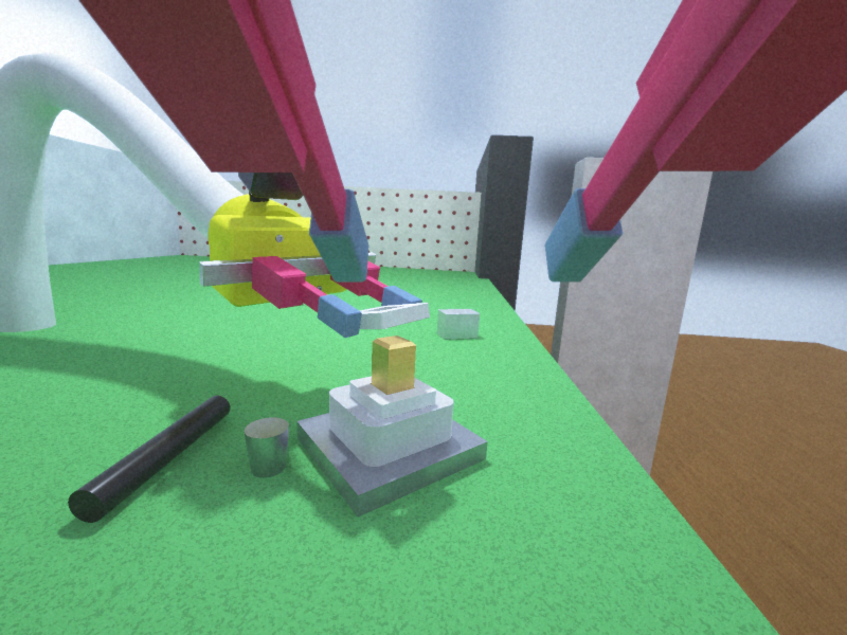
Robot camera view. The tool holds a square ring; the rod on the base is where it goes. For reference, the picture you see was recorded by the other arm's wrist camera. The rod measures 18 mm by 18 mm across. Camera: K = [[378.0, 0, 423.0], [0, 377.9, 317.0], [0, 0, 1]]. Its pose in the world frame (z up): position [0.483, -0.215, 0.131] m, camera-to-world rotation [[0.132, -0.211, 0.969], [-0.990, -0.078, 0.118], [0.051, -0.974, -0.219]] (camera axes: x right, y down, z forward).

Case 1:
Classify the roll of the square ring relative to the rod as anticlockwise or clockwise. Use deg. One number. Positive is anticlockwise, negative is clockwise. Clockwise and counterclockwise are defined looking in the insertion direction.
11.0

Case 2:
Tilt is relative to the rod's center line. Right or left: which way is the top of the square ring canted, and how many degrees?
Left, 10.0 degrees

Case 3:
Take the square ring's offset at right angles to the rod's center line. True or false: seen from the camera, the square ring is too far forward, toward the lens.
False

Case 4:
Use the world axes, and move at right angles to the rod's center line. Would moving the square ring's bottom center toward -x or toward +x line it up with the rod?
-x

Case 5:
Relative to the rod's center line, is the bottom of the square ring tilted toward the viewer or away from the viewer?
toward

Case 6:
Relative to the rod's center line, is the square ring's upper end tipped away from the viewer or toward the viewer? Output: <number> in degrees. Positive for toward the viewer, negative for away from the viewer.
-7.5

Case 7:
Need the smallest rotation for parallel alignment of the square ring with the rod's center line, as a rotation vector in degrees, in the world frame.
[11, -5, 0]

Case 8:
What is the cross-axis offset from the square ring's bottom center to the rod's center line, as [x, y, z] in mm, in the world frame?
[-3.1, -5.9, 0.0]

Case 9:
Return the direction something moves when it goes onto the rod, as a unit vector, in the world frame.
[0.00, 0.00, -1.00]
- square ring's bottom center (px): [385, 323]
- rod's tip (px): [394, 339]
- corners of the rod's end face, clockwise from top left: [377, 338], [397, 335], [411, 341], [390, 344]
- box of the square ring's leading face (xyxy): [339, 317, 431, 329]
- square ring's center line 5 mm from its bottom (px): [384, 314]
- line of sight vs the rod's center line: 73.8°
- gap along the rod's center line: 8 mm
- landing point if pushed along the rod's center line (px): [385, 337]
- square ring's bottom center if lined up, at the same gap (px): [394, 325]
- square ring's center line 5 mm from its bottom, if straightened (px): [385, 315]
